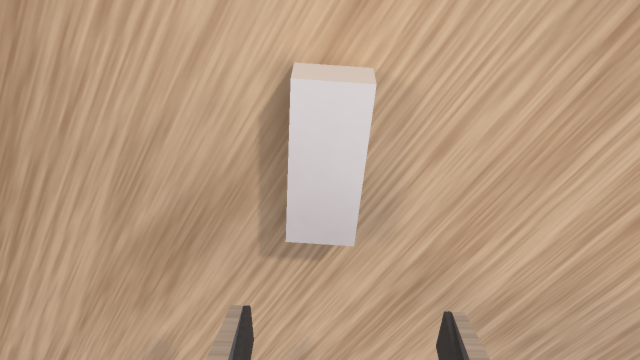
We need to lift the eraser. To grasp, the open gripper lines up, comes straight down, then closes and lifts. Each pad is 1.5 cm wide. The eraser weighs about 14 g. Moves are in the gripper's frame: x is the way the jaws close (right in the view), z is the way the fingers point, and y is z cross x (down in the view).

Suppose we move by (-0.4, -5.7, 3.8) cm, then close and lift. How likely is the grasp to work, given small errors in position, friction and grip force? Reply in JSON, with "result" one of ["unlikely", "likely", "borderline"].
{"result": "likely"}
